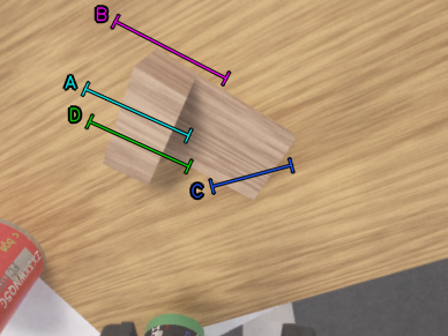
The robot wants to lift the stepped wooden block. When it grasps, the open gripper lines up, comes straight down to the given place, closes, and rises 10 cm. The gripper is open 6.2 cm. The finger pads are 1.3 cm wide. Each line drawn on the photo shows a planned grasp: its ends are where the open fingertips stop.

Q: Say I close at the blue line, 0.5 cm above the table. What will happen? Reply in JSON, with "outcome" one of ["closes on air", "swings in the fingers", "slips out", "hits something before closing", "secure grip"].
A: {"outcome": "slips out"}
